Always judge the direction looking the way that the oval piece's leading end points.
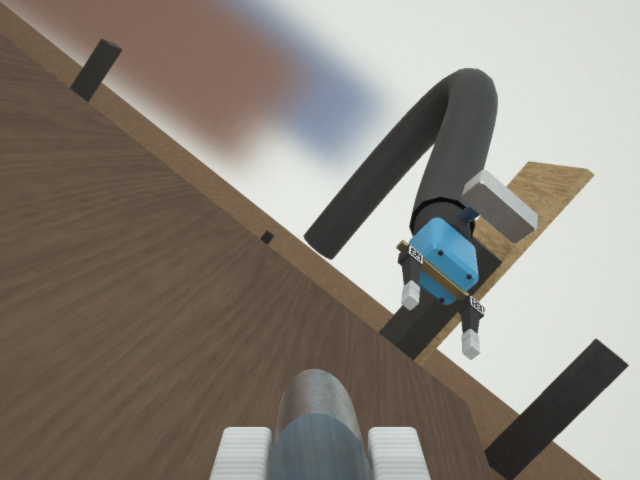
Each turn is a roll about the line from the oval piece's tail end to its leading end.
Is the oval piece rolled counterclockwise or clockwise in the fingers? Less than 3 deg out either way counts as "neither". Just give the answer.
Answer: counterclockwise

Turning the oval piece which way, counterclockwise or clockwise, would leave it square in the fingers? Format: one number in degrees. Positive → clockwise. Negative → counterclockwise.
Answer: 8
